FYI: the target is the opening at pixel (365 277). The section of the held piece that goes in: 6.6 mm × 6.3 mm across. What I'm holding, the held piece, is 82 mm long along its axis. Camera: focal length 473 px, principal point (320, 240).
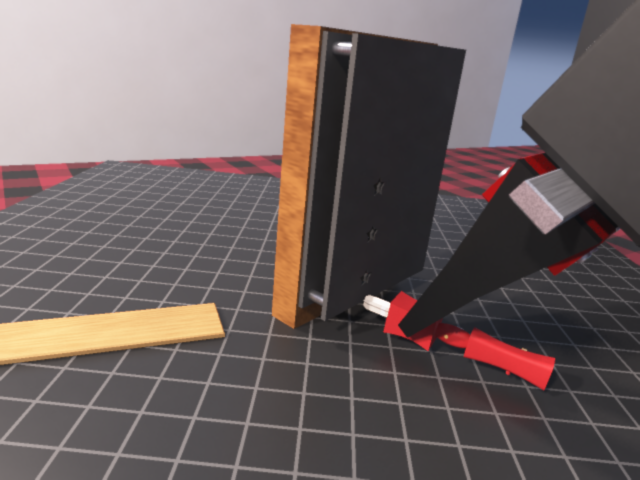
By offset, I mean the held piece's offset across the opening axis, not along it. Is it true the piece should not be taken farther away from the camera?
Yes
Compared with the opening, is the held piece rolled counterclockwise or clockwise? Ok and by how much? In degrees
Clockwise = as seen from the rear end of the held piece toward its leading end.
Hard to tell from this view: probably between 4 deg clockwise and 29 deg counterclockwise. A closer look or another angle would help.
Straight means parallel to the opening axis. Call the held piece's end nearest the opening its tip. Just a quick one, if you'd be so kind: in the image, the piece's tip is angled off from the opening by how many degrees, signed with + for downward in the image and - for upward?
+4°
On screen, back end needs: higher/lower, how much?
Lower, 4°
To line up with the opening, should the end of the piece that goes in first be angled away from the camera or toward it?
away
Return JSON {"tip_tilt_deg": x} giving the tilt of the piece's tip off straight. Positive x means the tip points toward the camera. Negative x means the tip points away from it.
{"tip_tilt_deg": 12}
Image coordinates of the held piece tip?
(365, 300)
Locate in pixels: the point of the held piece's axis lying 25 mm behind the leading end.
(415, 320)
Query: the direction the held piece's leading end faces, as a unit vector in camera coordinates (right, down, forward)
[-0.86, -0.31, 0.41]
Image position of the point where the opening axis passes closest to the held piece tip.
(370, 280)
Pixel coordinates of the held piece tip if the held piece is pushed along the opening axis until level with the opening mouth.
(360, 297)
